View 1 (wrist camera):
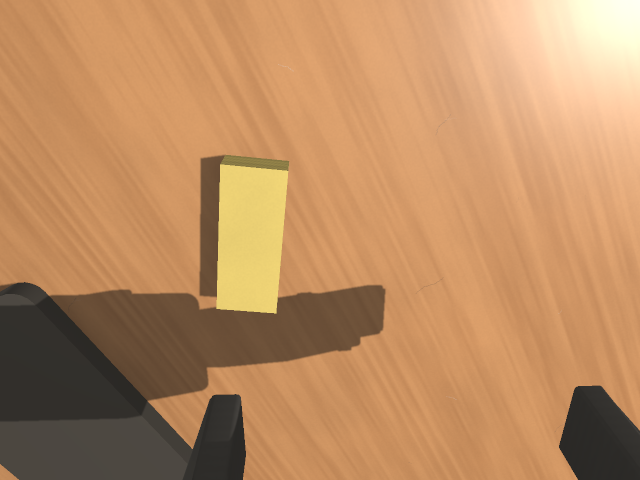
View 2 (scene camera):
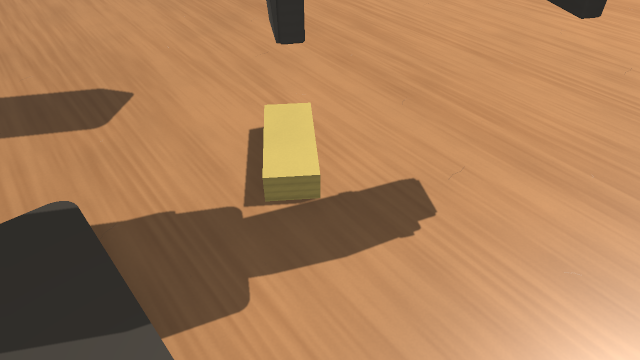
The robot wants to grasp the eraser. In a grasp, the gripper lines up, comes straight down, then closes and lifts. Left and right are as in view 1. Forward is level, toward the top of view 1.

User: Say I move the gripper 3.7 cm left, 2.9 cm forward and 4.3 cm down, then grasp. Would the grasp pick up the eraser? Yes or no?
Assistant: No

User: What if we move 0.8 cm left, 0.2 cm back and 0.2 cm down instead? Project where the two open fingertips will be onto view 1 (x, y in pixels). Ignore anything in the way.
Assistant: (214, 426) and (531, 418)

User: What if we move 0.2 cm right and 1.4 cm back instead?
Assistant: (255, 463) and (563, 455)
